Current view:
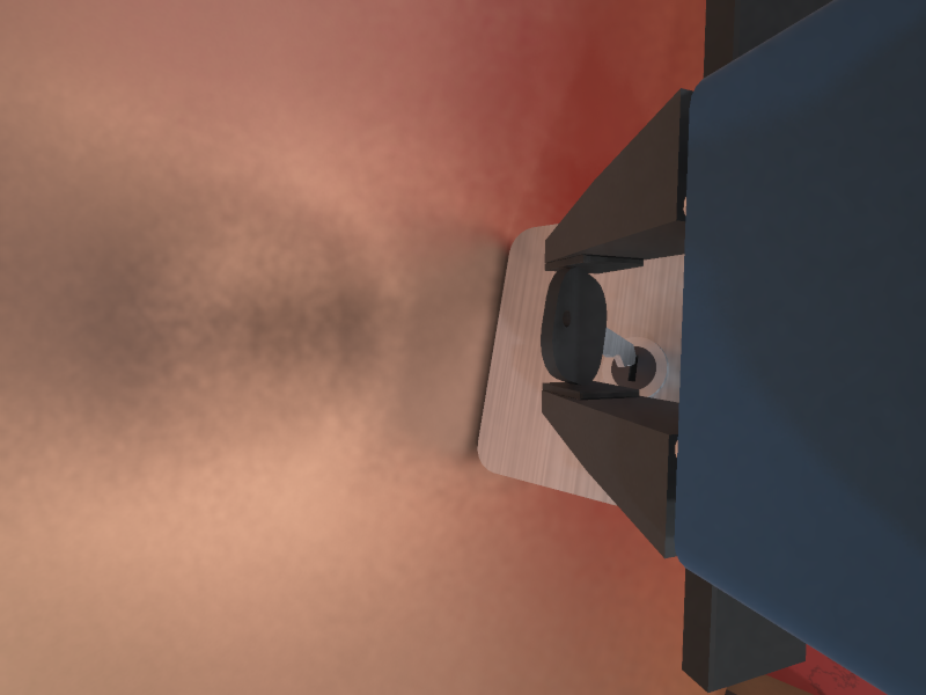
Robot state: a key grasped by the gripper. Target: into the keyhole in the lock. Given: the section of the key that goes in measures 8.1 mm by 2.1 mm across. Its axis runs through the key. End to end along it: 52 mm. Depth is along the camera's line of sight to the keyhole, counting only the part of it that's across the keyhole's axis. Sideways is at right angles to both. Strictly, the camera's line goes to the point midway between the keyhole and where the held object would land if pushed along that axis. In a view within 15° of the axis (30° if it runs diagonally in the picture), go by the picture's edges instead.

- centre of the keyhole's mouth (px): [633, 368]
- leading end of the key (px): [632, 359]
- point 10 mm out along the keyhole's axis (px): [621, 361]
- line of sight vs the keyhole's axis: 22°
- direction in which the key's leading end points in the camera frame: [0.63, 0.22, 0.75]
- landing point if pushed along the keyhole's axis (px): [633, 360]
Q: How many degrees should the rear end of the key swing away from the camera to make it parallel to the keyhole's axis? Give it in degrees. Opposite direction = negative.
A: 0
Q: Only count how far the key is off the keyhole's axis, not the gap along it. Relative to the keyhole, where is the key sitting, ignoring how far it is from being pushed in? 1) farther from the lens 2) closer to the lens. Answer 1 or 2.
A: 1
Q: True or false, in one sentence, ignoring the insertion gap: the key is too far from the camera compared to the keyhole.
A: True, it is too far from the camera.
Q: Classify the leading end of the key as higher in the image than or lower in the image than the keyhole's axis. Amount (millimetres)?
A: 2 mm higher
